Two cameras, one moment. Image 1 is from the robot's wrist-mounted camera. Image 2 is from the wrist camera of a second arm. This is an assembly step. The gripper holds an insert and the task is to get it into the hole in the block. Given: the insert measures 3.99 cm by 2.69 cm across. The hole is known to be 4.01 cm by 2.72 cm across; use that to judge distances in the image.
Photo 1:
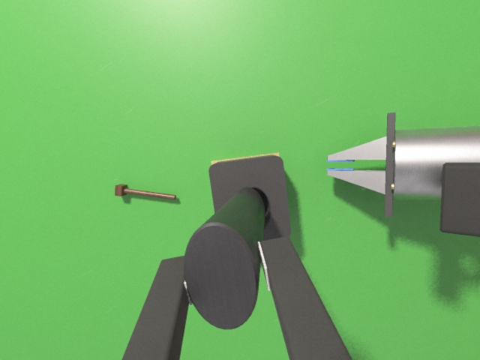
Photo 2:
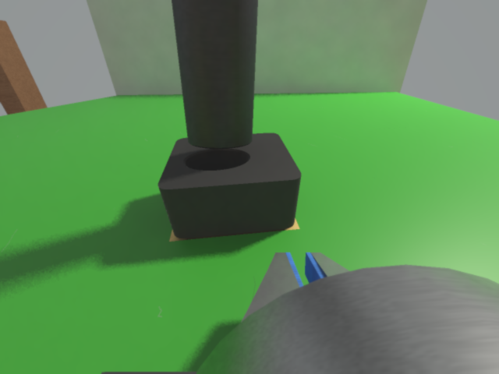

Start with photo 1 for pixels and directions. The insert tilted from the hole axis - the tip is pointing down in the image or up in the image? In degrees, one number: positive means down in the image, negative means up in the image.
3.0

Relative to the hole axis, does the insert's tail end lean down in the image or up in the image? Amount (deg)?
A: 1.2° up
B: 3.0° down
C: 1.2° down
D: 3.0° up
D

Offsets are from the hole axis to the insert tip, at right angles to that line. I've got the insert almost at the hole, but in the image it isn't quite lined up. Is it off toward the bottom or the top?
top

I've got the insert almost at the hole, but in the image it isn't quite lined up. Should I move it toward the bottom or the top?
bottom

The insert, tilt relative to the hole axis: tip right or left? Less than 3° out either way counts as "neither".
Right

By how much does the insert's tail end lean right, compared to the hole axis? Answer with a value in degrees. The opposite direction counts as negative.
-5.0

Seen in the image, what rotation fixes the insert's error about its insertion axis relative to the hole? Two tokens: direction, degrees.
clockwise 2.6

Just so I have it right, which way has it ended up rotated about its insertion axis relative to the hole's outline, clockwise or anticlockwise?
Anticlockwise
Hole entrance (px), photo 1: [255, 209]
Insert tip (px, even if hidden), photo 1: [249, 209]
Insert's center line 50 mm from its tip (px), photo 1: [244, 221]
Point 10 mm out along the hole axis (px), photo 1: [256, 212]
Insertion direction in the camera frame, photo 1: [0.02, -0.11, 0.99]
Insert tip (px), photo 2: [220, 141]
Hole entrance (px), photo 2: [217, 158]
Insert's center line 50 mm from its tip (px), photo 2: [217, 46]
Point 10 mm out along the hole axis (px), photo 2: [215, 143]
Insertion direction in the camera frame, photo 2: [0.02, 0.81, 0.58]
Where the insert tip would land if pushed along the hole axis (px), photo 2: [222, 154]
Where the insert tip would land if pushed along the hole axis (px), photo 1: [249, 207]

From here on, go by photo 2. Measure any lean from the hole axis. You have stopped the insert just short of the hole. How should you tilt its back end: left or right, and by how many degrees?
Left, 3.8°

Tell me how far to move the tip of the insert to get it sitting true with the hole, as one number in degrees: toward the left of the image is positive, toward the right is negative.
-3.8°
